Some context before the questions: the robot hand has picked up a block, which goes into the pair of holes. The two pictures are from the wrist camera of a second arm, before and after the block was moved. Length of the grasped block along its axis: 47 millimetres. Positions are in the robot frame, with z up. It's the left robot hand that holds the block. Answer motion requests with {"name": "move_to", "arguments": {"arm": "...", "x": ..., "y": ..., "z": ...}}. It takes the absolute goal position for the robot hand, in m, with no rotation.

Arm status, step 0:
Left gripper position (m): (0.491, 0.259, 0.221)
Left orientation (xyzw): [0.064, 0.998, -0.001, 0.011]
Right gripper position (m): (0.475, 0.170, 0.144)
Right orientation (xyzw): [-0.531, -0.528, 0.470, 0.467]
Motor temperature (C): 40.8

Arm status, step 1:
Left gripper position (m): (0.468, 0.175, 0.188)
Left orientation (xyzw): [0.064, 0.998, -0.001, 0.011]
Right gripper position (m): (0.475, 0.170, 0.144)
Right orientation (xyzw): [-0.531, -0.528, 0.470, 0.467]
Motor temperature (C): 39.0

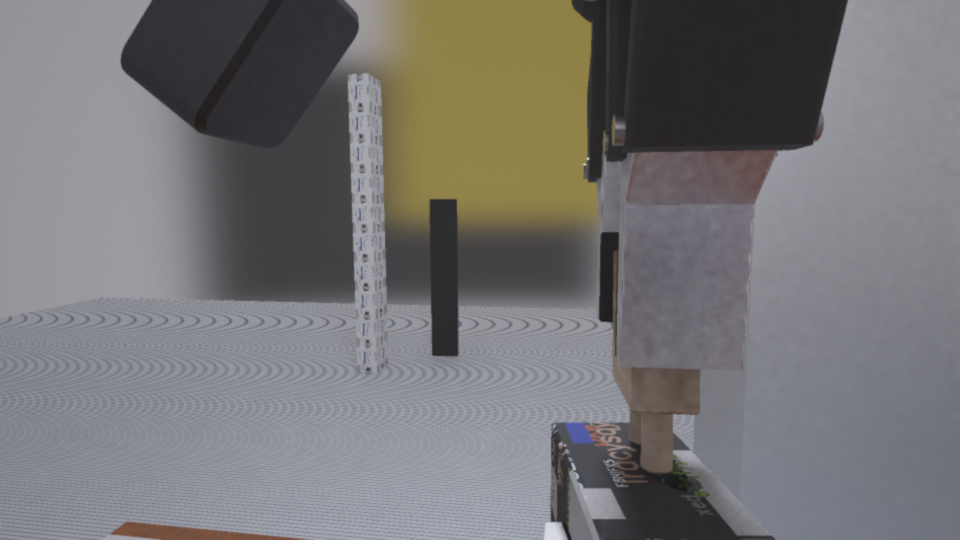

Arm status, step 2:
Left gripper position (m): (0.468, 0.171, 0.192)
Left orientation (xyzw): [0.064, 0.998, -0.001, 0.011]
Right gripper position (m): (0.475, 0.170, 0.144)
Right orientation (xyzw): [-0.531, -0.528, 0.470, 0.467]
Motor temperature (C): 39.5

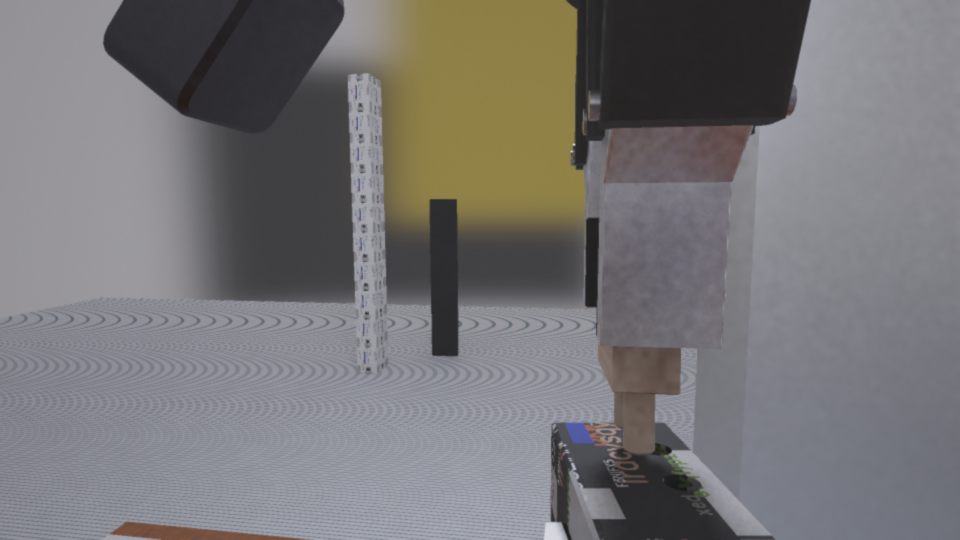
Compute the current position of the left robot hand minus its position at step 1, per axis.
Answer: (0.000, -0.004, 0.004)

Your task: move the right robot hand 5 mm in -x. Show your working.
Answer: Now at (0.475, 0.170, 0.144)
Move by (-0.005, 0.000, 0.000)
x: 0.475 - 0.005 = 0.470
y: 0.170 + 0.000 = 0.170
z: 0.144 + 0.000 = 0.144
Answer: {"name": "move_to", "arguments": {"arm": "right", "x": 0.470, "y": 0.170, "z": 0.144}}
